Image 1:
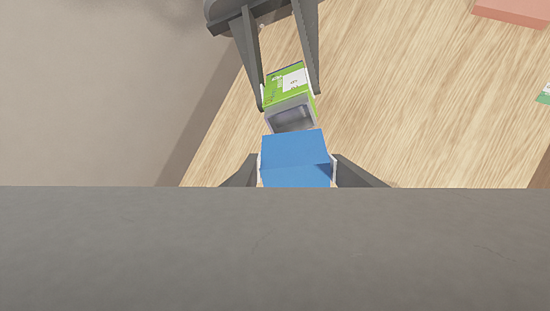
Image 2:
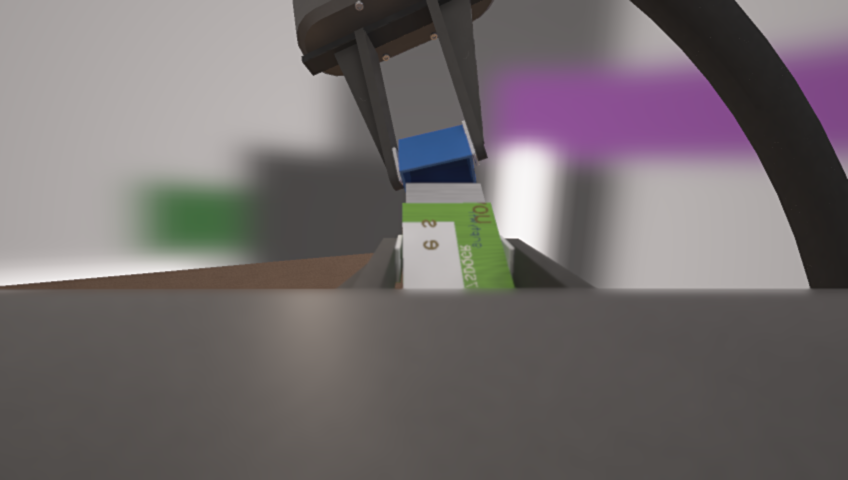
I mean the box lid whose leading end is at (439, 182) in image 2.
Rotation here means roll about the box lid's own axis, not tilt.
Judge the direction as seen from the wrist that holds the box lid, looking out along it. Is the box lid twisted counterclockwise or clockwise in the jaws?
counterclockwise
